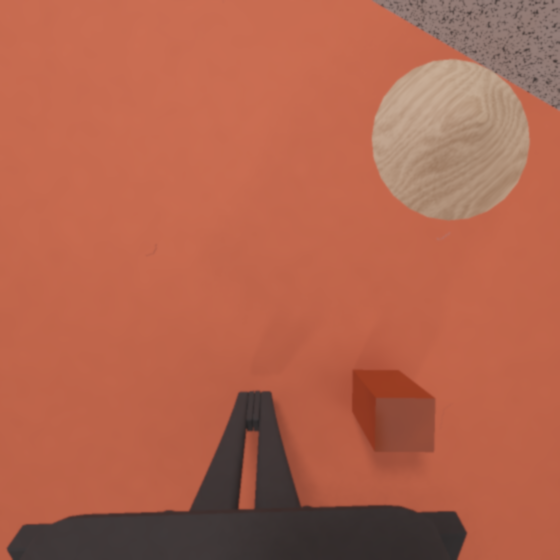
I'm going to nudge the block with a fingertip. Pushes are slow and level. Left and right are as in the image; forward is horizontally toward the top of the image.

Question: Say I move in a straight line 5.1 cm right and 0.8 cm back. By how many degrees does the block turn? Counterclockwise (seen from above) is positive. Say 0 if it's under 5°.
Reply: 41

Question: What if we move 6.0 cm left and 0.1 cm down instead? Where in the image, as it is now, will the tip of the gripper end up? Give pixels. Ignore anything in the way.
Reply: (125, 396)

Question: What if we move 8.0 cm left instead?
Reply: (80, 397)
